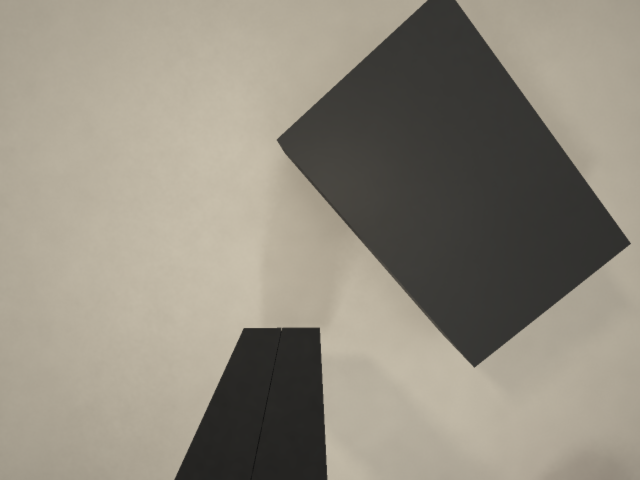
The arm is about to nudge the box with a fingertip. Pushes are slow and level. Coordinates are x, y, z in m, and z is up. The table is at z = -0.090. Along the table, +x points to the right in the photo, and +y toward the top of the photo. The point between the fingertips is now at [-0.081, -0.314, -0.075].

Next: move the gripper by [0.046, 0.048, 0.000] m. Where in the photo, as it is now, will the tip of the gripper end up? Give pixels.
[423, 215]

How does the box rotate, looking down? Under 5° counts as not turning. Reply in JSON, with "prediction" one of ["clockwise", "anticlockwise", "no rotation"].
{"prediction": "no rotation"}
